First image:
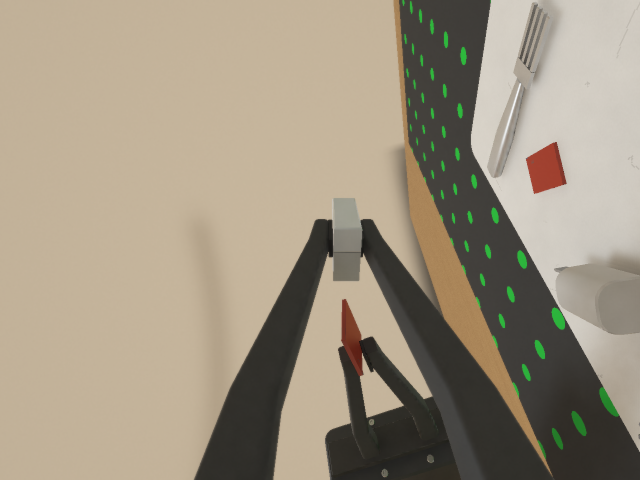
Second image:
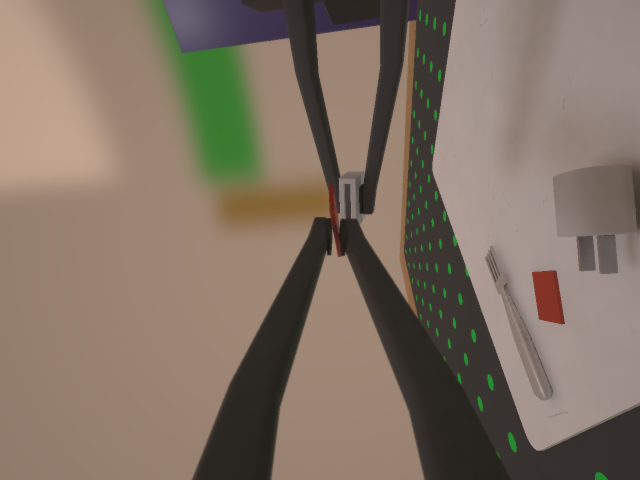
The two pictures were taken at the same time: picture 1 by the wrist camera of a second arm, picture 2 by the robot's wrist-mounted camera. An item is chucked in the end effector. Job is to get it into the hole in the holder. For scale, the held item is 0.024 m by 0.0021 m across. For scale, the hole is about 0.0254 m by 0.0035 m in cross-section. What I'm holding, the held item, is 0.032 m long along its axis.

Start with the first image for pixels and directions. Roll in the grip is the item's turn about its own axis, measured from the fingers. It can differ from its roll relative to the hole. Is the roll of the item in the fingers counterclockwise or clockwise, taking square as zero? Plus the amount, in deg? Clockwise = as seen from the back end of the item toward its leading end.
Counterclockwise, 13 degrees

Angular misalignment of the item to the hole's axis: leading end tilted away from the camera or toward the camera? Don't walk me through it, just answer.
Toward

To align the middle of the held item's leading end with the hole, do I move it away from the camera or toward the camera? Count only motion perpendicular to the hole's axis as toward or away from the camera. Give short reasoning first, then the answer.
The first image: leading end at (343, 318), hole at (344, 260)
The second image: leading end at (334, 205), hole at (347, 204)
Let g be the gap along the axis, d the offset away from the first image's camera, and s the offset to the right in the first image
s ≈ 0.7 mm
In the first image it looks 27.4 mm out along the axis: 0.85 g - 0.53 d = 27.4
In the second image it looks 5.3 mm out along the axis: 0.37 g + 0.62 d - 0.69 s = 5.3
Solving: g = 27.7 mm, d = -7.2 mm
=> Away

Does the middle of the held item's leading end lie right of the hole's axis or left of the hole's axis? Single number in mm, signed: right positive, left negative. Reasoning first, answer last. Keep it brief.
Leading end at (343, 318), hole at (344, 260)
Gap along the axis ≈ 27.7 mm
Pushed straight in, it lands at (345, 269)
Its miss has a component of 1.5 px right
Scale that way ≈ 2.24 px/mm
Offset = 1.5 / 2.24 = 0.7 mm
=> 0.7
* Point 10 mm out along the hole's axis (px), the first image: (343, 278)
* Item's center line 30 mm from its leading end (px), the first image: (359, 352)
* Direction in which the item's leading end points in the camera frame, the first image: [-0.31, -0.76, -0.58]
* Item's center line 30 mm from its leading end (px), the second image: (336, 232)
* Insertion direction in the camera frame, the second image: [0.32, -0.37, 0.87]
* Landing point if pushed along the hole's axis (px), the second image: (347, 192)

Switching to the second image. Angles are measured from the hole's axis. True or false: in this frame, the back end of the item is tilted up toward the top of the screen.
False
